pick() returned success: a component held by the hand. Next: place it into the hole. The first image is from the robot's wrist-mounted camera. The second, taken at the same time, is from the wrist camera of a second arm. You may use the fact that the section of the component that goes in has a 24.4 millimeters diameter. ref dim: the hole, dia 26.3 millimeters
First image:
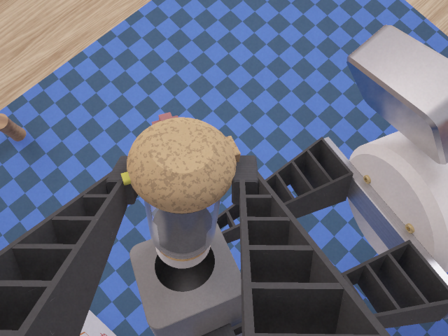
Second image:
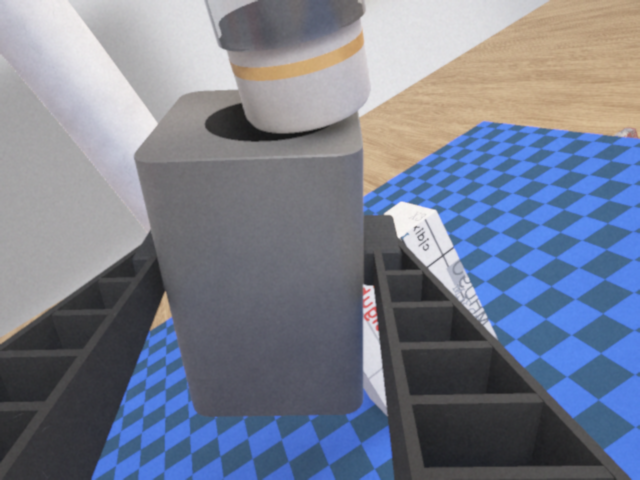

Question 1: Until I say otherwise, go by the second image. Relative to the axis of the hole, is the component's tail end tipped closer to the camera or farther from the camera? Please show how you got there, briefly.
If it were straight, the component would be seen about 73° from end-on
It's seen about 69° from end-on
Its tail end leans 73 - 69 = 4° closer to the camera, so its tip points farther from the camera
Answer: closer
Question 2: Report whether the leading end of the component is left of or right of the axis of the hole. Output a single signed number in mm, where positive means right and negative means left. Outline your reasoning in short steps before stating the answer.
Tip at [309, 104], hole at [271, 117]
Gap along the axis ≈ 3.0 mm
Pushed straight in, it lands at [309, 119]
Its miss has a component of 38.5 px right
Scale that way ≈ 5.09 px/mm
Offset = 38.5 / 5.09 = 7.6 mm
Answer: 7.6
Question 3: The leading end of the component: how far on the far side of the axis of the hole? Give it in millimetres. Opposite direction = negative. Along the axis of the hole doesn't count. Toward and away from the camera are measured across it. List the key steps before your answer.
The second image: tip at [309, 104], hole at [271, 117]
The first image: tip at [183, 242], hole at [184, 262]
Let g be the gap along the axis, d the offset away from the second image's camera, and s the offset to the right in the second image
s ≈ 7.6 mm
In the second image it looks 1.8 mm out along the axis: 0.95 g + 0.31 d - 0.01 s = 1.8
In the first image it looks 1.6 mm across the axis (right is positive): -0.99 d - 0.16 s = 1.6
Solving: g = 2.9 mm, d = -2.8 mm
Answer: -2.8
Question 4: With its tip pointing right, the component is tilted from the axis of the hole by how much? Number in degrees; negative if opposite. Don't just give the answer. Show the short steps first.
Tip at [309, 104]
10 mm back along its center line: [297, 53]
If it were straight, that would be at [306, 50]
The difference has a component of 8.9 px left
At about 5.5 px/mm, that's 8.9 / 5.5 = 1.6 mm
Its tail end leans asin(1.6 / 10) = 9° that way, so its tip points right
Answer: 9
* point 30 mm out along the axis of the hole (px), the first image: [174, 225]
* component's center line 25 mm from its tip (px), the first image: [182, 216]
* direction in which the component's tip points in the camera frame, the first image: [-0.08, 0.56, 0.82]
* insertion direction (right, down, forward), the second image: [0.04, 0.85, 0.52]
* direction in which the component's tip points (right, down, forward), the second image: [0.20, 0.80, 0.57]
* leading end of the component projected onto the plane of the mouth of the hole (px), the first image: [184, 245]
